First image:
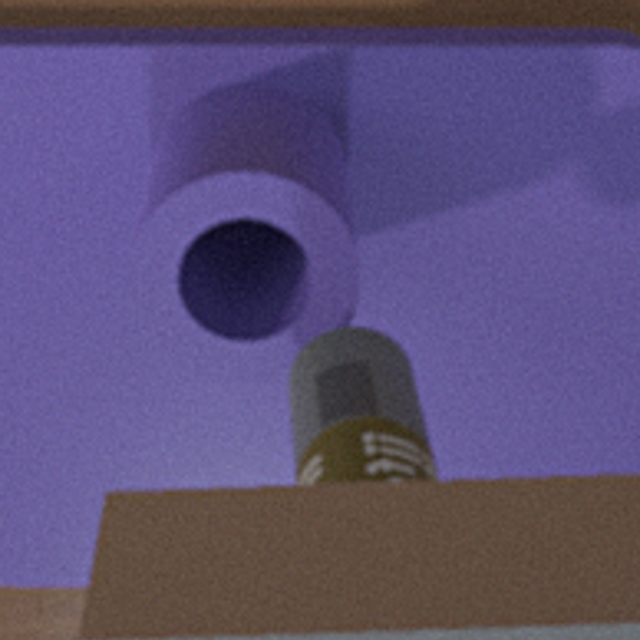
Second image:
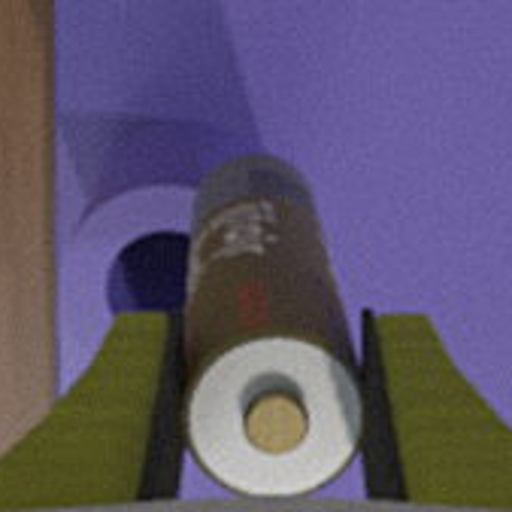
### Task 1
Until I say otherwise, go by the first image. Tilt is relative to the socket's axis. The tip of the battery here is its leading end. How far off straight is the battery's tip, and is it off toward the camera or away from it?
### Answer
3°, toward the camera
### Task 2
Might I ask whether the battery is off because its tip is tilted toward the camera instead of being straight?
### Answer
Yes
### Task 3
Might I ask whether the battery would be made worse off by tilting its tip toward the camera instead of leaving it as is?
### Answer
Yes
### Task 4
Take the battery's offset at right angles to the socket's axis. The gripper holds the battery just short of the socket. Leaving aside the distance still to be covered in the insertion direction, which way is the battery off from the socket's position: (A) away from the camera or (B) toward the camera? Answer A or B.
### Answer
A
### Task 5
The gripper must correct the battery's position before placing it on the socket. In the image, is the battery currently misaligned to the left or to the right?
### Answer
To the right
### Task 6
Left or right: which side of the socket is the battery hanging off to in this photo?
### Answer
right
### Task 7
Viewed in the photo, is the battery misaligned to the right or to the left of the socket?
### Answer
Right
